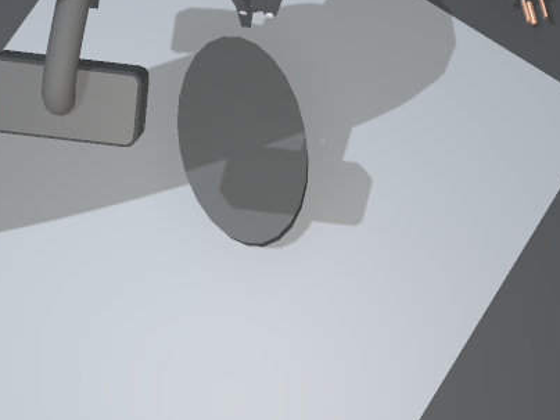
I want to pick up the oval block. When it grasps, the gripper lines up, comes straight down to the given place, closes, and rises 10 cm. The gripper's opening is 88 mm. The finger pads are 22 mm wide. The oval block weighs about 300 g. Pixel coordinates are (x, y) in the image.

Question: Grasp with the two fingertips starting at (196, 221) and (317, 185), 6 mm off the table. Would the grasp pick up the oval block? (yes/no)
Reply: yes
